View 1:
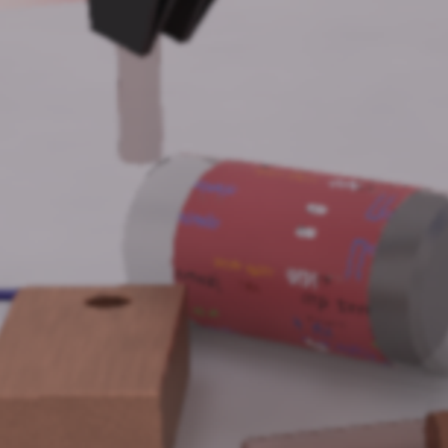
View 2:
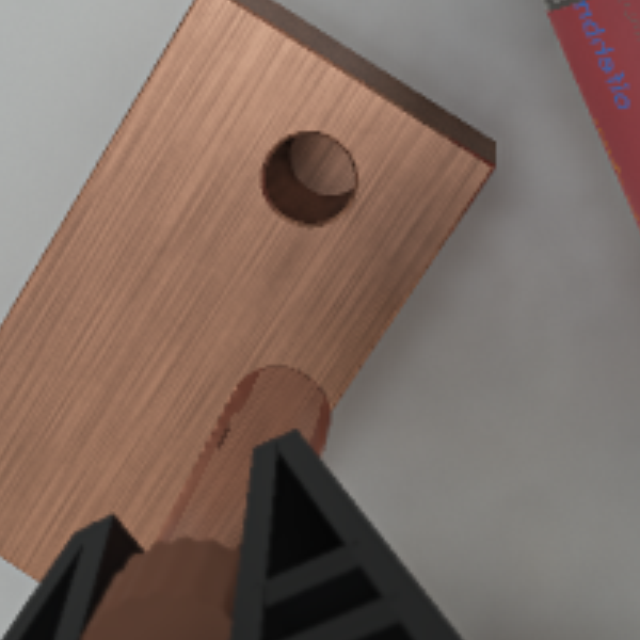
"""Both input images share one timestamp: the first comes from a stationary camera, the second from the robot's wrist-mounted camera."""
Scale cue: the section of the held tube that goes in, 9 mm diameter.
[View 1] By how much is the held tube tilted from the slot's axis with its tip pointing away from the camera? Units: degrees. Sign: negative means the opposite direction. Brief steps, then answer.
If it were straight, the held tube would be seen about 76° from end-on
It's seen about 75° from end-on
Its back end leans 76 - 75 = 1° towards the camera, so its tip points away from the camera
Final answer: 1
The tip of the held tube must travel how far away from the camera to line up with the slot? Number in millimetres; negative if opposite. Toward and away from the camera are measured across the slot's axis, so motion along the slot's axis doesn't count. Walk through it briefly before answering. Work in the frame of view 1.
Tip at (140, 159), slot at (108, 301)
Gap along the axis ≈ 33.8 mm
Pushed straight in, it lands at (148, 317)
Its miss has a component of 18.1 px towards the camera
Scale that way ≈ 1.43 px/mm
Offset = 18.1 / 1.43 = 12.7 mm
Final answer: 12.7
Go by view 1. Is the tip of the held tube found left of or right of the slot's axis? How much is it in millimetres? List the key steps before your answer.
Tip at (140, 159), slot at (108, 301)
Gap along the axis ≈ 33.8 mm
Pushed straight in, it lands at (148, 317)
Its miss has a component of 39.2 px right
Scale that way ≈ 4.75 px/mm
Offset = 39.2 / 4.75 = 8.3 mm
Final answer: right, 8.3 mm
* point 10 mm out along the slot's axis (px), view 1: (105, 256)
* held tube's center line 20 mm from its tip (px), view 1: (138, 63)
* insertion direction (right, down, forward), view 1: [0.05, 0.96, 0.29]
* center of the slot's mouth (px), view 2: (309, 179)
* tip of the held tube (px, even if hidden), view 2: (280, 412)
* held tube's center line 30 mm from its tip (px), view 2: (217, 570)
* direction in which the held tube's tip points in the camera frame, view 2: [0.15, -0.19, 0.97]
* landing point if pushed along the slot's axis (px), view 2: (326, 314)
